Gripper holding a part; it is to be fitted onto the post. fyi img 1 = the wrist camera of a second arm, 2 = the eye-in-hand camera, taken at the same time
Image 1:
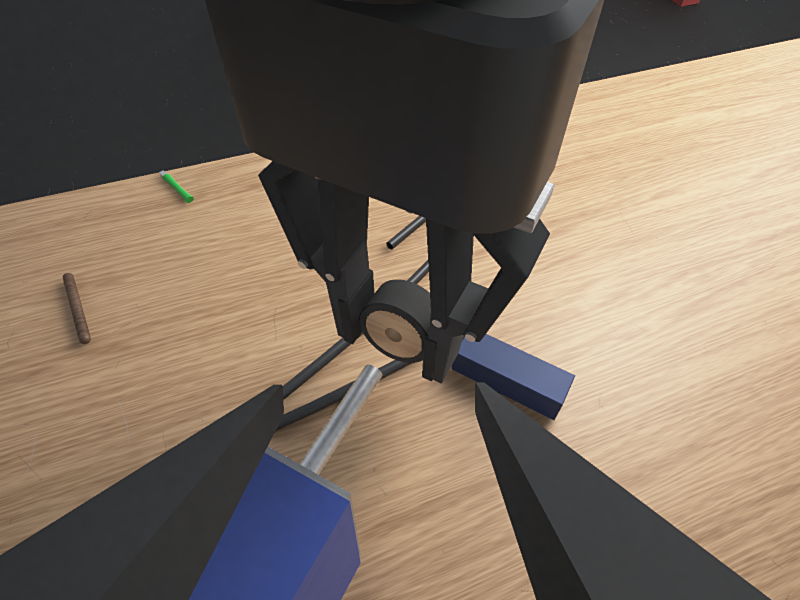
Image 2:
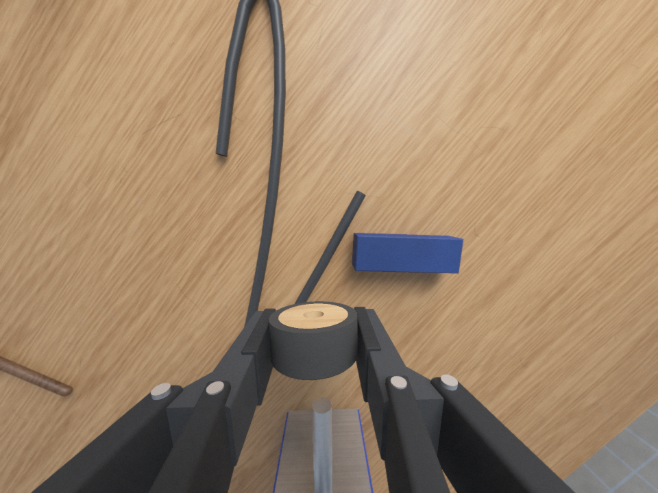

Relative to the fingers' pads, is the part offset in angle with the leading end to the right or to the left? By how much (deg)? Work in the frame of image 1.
Right, 1°
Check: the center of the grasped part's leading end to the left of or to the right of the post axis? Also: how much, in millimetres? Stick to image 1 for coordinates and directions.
Left, 2 mm
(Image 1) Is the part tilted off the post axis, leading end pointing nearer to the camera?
Yes
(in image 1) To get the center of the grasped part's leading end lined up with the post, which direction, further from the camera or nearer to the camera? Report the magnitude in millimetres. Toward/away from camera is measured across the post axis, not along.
Nearer, 4 mm
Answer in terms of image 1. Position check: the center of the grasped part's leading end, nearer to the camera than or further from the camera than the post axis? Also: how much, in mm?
Further, 4 mm
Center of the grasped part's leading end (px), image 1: [393, 335]
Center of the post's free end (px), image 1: [373, 371]
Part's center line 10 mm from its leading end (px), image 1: [402, 321]
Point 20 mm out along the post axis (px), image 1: [394, 340]
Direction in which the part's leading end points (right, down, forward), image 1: [-0.45, 0.63, -0.63]
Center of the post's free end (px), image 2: [321, 405]
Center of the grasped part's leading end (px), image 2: [315, 354]
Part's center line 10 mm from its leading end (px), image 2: [314, 333]
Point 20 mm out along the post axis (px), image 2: [321, 367]
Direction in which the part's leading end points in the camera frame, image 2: [0.03, 0.99, 0.10]
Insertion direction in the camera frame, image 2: [0.00, 0.98, 0.19]
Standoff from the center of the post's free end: 25 mm
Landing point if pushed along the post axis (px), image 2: [316, 399]
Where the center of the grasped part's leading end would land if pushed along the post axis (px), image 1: [368, 372]
